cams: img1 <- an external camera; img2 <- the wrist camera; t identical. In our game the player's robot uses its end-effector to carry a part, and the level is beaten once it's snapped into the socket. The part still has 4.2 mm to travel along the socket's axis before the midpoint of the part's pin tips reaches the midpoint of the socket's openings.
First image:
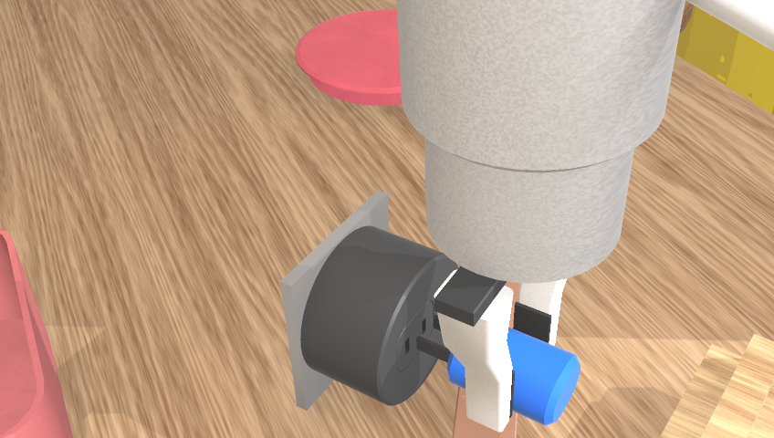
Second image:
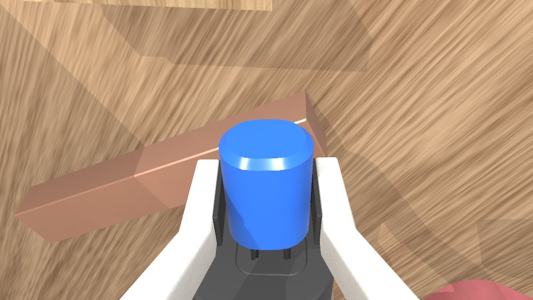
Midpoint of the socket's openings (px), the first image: (415, 336)
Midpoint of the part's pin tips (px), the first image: (425, 331)
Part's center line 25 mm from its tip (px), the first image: (483, 356)
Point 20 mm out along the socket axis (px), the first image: (460, 355)
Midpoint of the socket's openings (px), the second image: (271, 250)
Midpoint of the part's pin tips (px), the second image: (269, 253)
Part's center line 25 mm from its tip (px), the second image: (268, 211)
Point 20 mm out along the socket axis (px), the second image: (270, 218)
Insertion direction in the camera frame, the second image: [0.03, 0.74, 0.67]
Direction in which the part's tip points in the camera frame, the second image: [0.03, 0.75, 0.66]
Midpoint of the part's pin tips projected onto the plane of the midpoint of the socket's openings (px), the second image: (270, 259)
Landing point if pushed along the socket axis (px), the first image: (416, 327)
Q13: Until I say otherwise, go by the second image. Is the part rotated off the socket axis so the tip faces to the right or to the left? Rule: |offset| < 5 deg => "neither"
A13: neither
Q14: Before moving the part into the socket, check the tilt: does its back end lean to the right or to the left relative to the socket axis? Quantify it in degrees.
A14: 0 deg
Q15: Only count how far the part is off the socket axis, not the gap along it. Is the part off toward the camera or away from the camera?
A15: toward the camera
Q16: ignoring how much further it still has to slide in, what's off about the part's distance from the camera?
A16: it's too close
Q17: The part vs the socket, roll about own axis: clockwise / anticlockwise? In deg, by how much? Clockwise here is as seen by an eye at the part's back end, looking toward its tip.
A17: 2 deg anticlockwise
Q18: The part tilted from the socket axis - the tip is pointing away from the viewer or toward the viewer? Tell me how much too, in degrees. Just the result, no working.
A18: 0 deg
